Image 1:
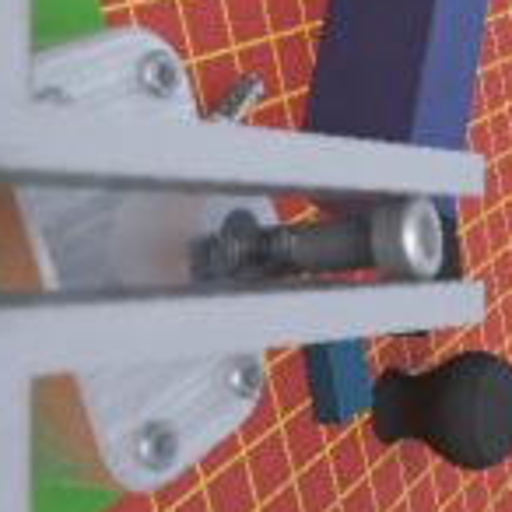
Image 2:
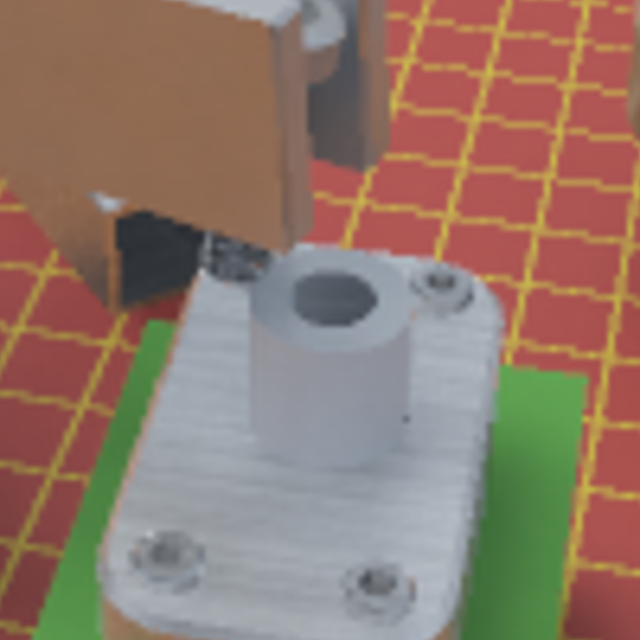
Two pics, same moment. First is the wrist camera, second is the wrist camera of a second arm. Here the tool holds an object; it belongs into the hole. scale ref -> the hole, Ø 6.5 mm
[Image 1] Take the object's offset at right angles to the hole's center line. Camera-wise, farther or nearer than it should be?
Nearer
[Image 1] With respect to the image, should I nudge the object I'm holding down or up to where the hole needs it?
up
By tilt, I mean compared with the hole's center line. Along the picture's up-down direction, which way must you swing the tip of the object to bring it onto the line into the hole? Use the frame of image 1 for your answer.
Upward
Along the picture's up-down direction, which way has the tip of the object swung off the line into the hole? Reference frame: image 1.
Downward
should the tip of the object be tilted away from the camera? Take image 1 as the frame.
yes
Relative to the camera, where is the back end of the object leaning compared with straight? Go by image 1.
Away from the camera
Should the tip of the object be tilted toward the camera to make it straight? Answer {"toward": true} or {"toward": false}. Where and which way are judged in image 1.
{"toward": false}
